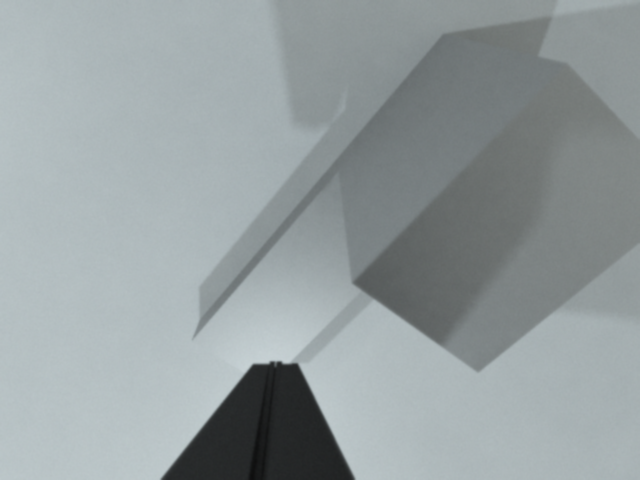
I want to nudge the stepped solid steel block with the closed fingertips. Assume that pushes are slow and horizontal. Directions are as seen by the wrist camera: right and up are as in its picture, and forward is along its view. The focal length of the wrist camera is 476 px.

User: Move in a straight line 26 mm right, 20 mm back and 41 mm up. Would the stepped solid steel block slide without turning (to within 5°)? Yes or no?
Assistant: No

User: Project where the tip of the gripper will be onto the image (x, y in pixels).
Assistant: (407, 202)

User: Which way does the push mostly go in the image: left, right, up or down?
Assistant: up
